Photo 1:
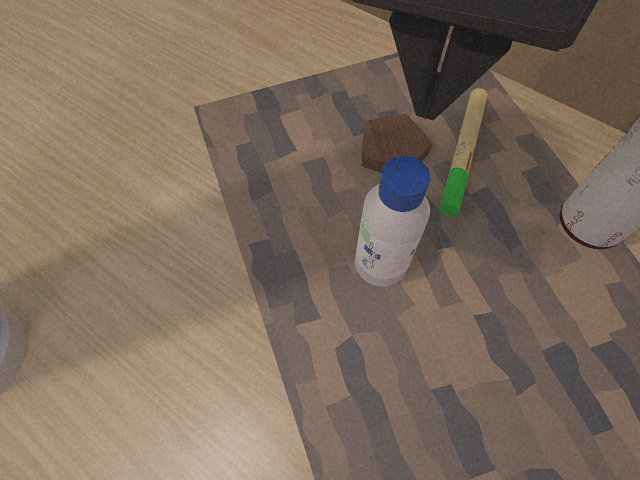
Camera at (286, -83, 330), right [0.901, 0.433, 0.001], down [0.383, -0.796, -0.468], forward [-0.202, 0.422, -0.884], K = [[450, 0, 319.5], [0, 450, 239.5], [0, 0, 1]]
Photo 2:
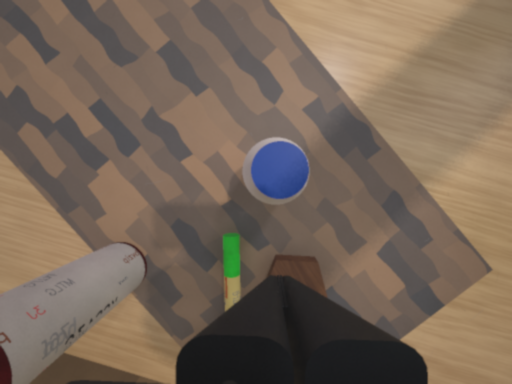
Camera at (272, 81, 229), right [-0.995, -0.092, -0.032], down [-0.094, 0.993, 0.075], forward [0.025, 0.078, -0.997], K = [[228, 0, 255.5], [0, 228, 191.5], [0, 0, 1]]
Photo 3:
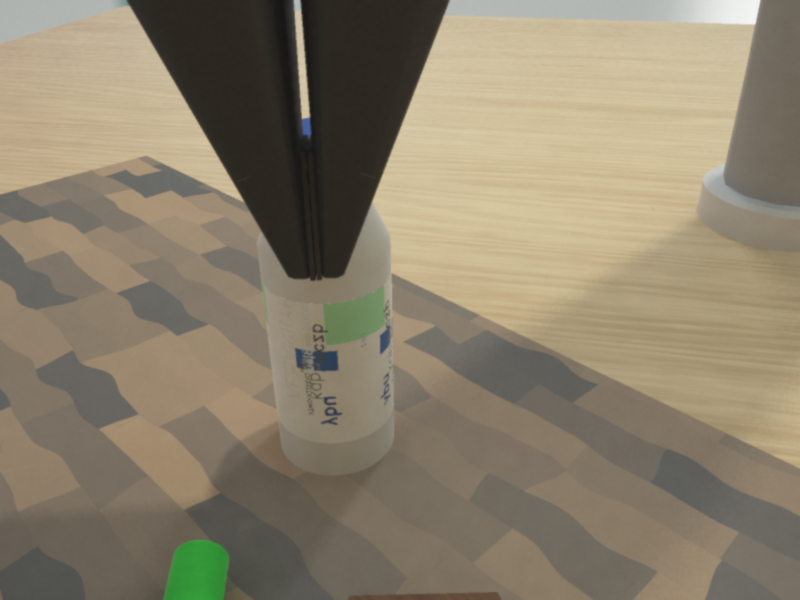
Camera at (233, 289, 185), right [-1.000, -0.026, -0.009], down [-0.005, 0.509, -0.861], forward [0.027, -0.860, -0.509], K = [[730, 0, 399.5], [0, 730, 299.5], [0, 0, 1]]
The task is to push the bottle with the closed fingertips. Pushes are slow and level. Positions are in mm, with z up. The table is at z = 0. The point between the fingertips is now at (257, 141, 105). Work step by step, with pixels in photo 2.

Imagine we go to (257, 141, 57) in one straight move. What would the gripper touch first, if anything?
Path of the gripper's tip: (279, 284) to (275, 254)
Height above the table: 105 mm to 57 mm
Nothing is in the way.
Answer: Nothing
